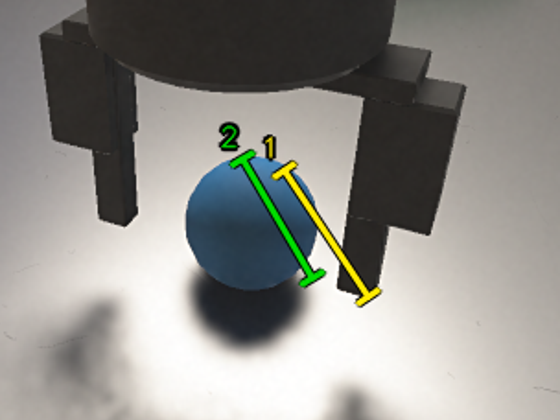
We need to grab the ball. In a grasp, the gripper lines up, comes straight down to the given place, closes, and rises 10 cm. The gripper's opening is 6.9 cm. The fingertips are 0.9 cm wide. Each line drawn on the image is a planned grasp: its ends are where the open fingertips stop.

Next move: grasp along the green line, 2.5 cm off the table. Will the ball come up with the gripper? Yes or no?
Yes
